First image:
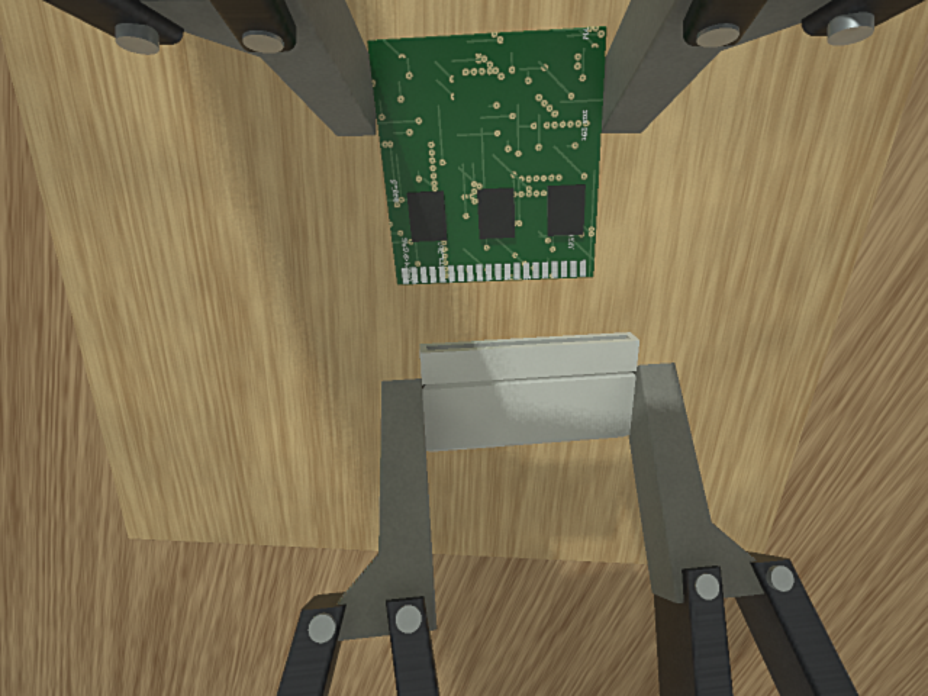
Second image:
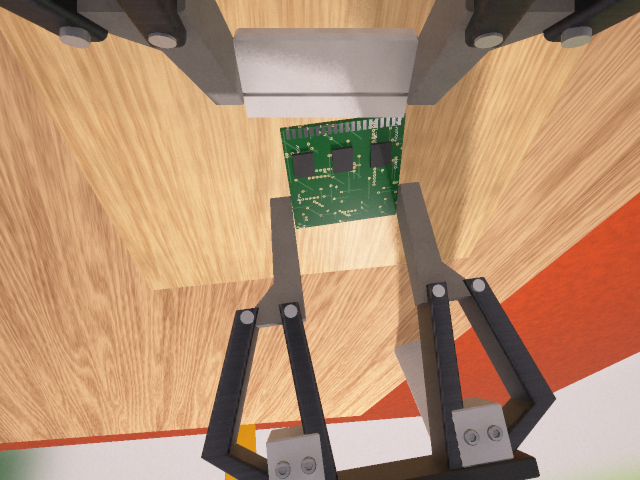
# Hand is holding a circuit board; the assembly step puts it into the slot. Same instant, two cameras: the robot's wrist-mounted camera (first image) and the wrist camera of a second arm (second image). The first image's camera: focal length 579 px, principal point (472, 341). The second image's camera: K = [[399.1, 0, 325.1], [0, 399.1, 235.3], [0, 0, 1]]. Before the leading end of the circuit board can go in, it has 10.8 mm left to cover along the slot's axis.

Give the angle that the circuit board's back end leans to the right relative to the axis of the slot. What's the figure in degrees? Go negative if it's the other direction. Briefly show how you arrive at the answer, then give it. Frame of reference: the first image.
Leading end at (494, 280)
30 mm back along its center line: (489, 135)
If it were straight, that would be at (495, 133)
The difference has a component of 5.3 px to the left
At about 5.13 px/mm, that's 5.3 / 5.13 = 1.0 mm
Its back end leans asin(1.0 / 30) = 2° that way, so its leading end points to the right
Final answer: -2
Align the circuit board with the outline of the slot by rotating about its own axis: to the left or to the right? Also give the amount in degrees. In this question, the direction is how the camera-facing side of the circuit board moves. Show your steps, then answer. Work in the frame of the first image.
Across its leading end, its midline runs from (398, 284) to (592, 276)
Matched to the slot, that would run from (397, 289) to (588, 270)
So it's rolled about 9° to the left
Final answer: 9° right
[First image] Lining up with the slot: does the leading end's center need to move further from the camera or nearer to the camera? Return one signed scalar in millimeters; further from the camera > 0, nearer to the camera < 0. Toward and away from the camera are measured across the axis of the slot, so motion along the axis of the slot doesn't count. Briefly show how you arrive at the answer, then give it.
The first image: leading end at (494, 280), slot at (529, 342)
The second image: leading end at (343, 120), slot at (325, 112)
Let g be the gap along the axis, d the offset away from the first image's camera, and s the offset to the right in the first image
s ≈ -7.7 mm
In the first image it looks 13.2 mm out along the axis: 0.93 g + 0.37 d + 0.01 s = 13.2
In the second image it looks 2.7 mm out along the axis: 0.81 g - 0.58 d + 0.11 s = 2.7
Solving: g = 10.7 mm, d = 8.9 mm
Final answer: -8.9
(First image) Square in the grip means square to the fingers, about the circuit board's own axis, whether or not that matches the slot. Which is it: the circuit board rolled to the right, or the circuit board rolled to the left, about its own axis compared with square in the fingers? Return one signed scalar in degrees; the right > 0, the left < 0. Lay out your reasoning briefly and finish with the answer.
Across its leading end, its midline runs from (398, 284) to (592, 276)
Square in the fingers, that would run from (398, 283) to (592, 276)
So it's rolled about 0°
Final answer: 0
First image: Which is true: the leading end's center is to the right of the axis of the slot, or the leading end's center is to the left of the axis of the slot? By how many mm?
7.7 mm left
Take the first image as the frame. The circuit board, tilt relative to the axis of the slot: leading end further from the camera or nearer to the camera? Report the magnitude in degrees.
7° further
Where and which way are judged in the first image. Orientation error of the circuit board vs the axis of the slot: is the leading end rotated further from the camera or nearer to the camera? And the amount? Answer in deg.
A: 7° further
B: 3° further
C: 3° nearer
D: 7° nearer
A
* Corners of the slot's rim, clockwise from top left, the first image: (426, 346), (626, 334), (630, 338), (427, 350)
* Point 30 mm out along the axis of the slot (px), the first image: (534, 195)
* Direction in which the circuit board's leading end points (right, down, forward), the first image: [0.05, 0.88, 0.48]
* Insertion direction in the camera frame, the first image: [0.01, 0.93, 0.37]
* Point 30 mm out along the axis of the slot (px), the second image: (325, 183)
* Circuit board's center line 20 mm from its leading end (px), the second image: (344, 168)
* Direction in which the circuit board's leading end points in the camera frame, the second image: [-0.06, -0.68, -0.73]
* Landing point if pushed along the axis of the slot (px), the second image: (344, 91)
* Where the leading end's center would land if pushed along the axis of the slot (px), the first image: (494, 326)
